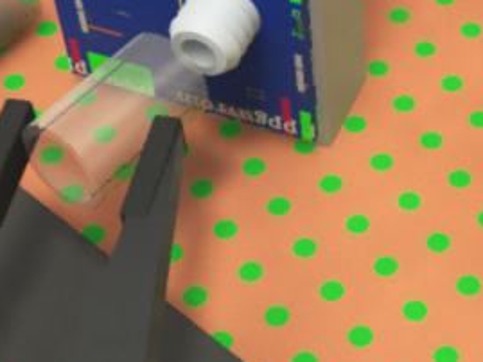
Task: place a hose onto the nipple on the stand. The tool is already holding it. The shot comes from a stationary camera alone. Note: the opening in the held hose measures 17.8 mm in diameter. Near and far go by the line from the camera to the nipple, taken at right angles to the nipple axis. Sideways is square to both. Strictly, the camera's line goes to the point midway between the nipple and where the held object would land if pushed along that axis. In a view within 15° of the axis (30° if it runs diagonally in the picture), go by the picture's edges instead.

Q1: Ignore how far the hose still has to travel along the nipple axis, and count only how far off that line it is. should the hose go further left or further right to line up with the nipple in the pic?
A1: further right
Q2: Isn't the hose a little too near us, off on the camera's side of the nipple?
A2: No
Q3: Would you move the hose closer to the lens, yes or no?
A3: Yes
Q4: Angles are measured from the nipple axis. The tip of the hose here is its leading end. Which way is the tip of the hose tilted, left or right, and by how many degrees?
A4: Right, 14.5 degrees
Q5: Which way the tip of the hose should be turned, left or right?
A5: It should be turned to the left.
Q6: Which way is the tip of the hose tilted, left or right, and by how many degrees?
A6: Right, 14.5 degrees
